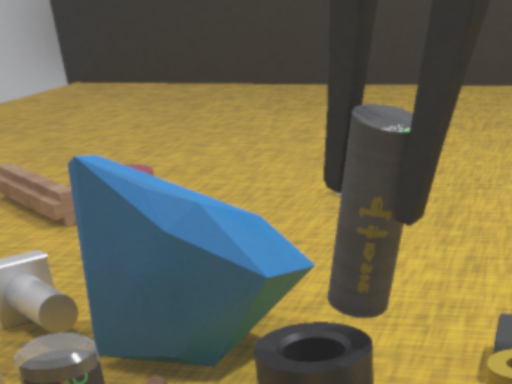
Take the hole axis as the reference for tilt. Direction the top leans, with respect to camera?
Toward the camera.

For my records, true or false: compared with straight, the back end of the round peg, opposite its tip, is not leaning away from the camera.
True

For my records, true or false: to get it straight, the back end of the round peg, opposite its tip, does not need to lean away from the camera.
False

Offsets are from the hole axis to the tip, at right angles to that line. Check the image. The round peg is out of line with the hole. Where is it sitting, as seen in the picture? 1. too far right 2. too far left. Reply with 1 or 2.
1

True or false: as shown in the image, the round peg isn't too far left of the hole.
True

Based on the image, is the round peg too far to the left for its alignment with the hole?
No

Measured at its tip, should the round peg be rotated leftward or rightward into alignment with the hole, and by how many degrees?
Rightward, 10°

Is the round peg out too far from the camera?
Yes

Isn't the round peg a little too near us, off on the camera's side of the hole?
No

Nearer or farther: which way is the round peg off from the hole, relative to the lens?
Farther
